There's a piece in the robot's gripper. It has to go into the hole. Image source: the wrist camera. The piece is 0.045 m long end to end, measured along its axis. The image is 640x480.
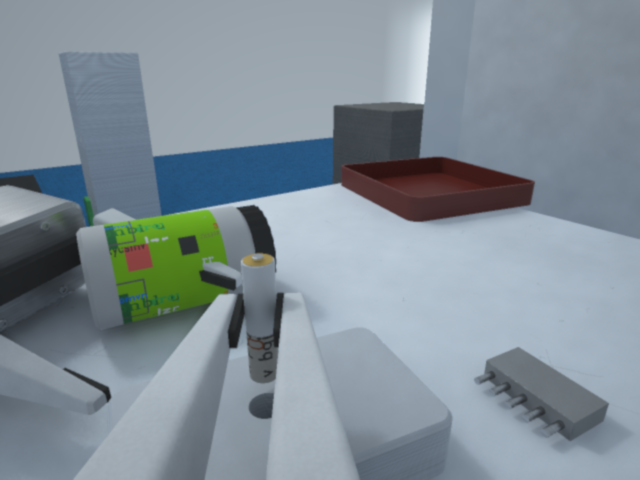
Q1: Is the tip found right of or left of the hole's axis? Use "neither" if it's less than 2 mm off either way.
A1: neither

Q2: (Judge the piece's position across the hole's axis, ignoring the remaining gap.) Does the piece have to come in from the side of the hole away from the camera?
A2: Yes

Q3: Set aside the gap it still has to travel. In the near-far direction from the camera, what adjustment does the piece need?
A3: Move it nearer the camera.
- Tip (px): (264, 374)
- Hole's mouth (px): (266, 405)
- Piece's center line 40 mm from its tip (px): (258, 271)
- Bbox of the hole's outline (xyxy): [248, 392, 284, 419]
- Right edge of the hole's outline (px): (284, 403)
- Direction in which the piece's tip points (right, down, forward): [0.00, 0.93, 0.37]
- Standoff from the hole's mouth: 6.5 mm
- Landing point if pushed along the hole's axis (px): (265, 389)
